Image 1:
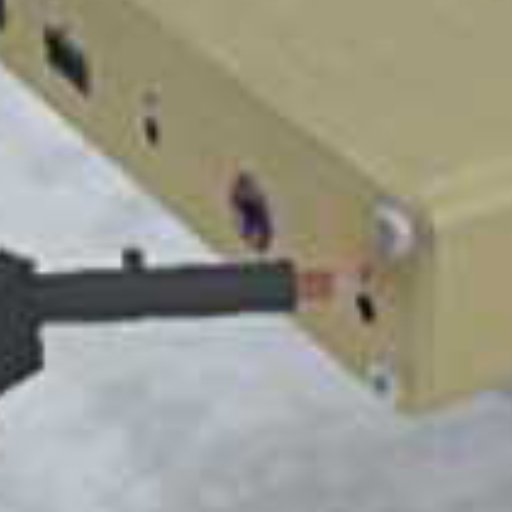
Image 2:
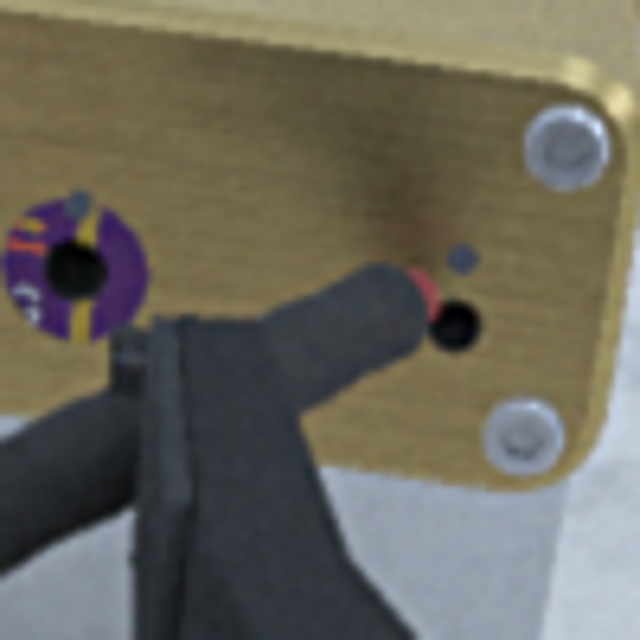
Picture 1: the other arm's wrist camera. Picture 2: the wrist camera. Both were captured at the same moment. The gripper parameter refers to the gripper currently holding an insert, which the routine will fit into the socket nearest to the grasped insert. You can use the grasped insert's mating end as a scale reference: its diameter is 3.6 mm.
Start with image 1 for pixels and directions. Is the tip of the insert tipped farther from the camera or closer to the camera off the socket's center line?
closer

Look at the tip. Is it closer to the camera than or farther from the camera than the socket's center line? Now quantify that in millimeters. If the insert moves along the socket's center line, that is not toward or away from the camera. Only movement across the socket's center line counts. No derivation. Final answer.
0 mm

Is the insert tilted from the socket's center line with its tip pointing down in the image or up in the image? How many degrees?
down, 15°

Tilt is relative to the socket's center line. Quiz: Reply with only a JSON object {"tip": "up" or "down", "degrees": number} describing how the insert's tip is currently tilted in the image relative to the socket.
{"tip": "down", "degrees": 15}

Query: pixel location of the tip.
[330, 284]

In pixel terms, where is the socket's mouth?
[366, 308]

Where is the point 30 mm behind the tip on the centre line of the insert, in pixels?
[68, 297]

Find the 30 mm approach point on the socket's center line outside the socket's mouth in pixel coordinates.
[136, 387]

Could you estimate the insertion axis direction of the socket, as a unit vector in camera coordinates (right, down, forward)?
[0.86, -0.28, 0.43]

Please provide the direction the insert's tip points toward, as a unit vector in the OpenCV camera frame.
[0.99, -0.05, 0.16]

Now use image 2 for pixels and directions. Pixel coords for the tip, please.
[415, 296]

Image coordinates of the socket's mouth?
[454, 326]

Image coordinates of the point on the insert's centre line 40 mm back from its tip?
[62, 475]

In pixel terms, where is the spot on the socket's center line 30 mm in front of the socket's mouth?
[411, 528]

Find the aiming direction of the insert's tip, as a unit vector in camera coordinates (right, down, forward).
[0.61, -0.18, 0.77]

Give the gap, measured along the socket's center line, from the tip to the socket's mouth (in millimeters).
3 mm

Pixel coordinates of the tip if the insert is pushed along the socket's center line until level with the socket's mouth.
[419, 279]

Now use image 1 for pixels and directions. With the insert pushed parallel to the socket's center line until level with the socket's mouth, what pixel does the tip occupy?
[353, 276]

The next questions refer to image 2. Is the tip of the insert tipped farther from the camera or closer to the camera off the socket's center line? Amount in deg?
farther, 1°

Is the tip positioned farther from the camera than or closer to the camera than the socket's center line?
closer

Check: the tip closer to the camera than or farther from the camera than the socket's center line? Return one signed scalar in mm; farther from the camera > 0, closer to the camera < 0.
-3
